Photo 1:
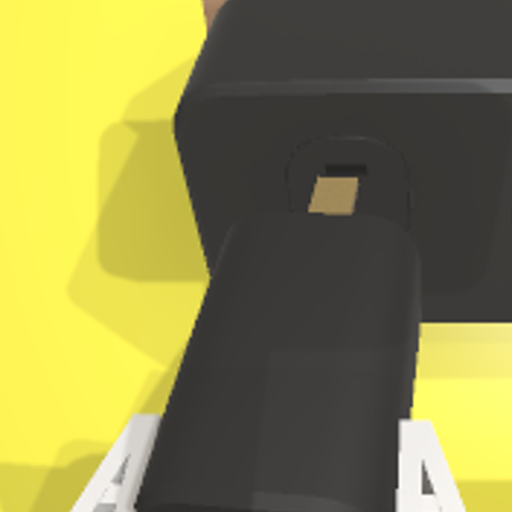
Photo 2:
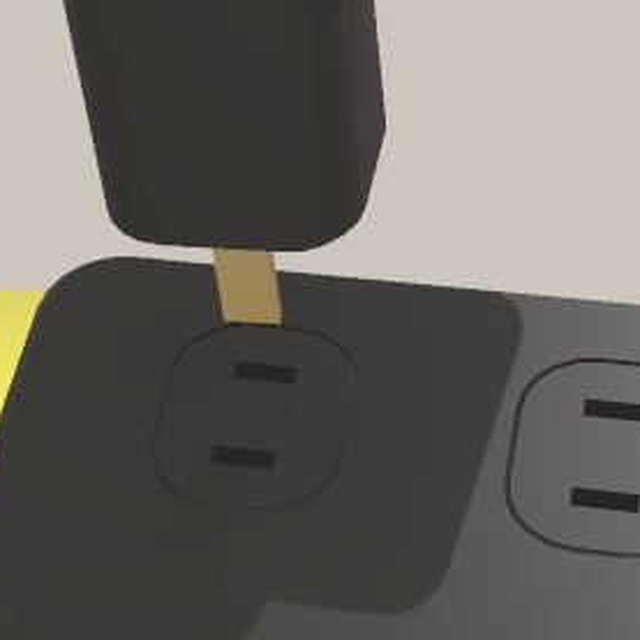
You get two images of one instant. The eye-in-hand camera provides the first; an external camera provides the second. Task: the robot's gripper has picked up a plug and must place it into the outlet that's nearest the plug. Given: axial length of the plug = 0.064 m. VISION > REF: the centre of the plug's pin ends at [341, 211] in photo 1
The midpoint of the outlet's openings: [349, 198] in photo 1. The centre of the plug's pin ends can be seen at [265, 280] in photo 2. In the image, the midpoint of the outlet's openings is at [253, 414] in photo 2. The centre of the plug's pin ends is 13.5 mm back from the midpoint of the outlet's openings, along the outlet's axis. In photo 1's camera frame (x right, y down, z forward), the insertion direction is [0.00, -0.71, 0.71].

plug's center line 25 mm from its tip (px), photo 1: [316, 321]
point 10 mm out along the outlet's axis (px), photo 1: [344, 236]
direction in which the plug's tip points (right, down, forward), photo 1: [0.05, -0.66, 0.75]
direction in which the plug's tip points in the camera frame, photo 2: [0.17, 0.71, 0.68]
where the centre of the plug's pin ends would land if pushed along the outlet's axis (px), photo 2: [273, 358]
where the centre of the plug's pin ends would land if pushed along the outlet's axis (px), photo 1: [348, 159]
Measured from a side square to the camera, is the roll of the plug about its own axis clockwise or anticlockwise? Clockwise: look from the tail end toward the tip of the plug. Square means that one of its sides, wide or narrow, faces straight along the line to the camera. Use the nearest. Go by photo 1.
anticlockwise
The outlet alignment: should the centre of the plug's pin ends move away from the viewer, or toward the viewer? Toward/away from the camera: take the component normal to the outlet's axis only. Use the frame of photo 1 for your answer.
away
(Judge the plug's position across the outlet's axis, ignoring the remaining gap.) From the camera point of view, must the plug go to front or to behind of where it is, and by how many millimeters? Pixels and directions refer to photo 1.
To behind, 8.7 mm
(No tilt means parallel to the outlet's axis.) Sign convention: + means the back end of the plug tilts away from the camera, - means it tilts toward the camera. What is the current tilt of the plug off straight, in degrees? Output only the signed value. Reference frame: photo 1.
-3.0
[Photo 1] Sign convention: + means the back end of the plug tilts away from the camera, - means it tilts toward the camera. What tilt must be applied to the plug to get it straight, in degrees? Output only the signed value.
+3.0
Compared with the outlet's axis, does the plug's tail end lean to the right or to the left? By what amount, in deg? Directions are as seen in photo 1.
left, 3.5°
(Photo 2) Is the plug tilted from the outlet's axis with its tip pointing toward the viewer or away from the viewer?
toward
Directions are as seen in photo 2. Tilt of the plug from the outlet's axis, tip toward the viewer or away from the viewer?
toward
